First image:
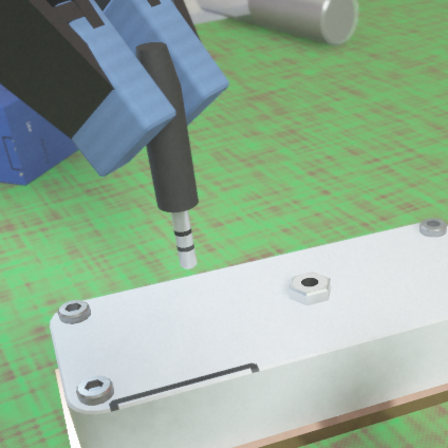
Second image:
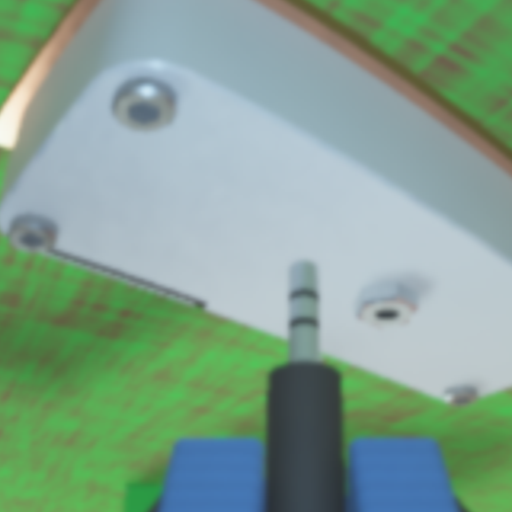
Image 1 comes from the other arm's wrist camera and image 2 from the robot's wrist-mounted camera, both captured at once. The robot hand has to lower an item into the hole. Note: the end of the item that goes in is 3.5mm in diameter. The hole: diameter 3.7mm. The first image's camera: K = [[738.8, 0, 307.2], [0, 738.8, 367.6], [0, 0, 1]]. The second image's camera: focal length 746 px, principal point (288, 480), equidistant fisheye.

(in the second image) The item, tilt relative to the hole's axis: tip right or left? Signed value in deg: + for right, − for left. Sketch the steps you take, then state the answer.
Tip at (303, 265)
20 mm back along its center line: (305, 430)
If it were straight, that would be at (305, 430)
The difference has a component of 0.1 px right
At about 9.7 px/mm, that's 0.1 / 9.7 = 0.0 mm
Its tail end leans asin(0.0 / 20) = 0° that way
Final answer: 0

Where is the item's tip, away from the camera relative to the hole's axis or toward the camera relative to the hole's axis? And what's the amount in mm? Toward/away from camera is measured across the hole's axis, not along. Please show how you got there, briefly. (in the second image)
The second image: tip at (303, 265), hole at (386, 314)
The first image: tip at (188, 265), hole at (309, 282)
Let g be the gap along the axis, d the offset away from the second image's camera, and s the offset to the right in the second image
s ≈ -10.3 mm
In the second image it looks -6.2 mm out along the axis: 0.88 g + 0.47 d + 0.03 s = -6.2
In the first image it looks -24.8 mm across the axis (right is positive): 0.91 d + 0.41 s = -24.8
Solving: g = 5.4 mm, d = -22.6 mm
Final answer: 22.6 mm toward
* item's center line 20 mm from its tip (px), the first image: (173, 174)
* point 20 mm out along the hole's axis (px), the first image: (305, 194)
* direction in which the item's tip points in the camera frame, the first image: [0.05, 0.79, 0.62]
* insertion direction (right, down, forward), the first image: [0.04, 0.78, 0.62]
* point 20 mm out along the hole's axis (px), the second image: (393, 446)
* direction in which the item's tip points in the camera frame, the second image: [0.00, -0.96, 0.28]
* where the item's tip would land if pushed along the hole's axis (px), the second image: (303, 226)
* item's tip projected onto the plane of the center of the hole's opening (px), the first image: (192, 288)

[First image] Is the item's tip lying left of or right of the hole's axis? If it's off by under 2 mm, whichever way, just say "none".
left

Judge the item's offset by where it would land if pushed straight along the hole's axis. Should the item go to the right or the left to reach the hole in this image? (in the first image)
The right
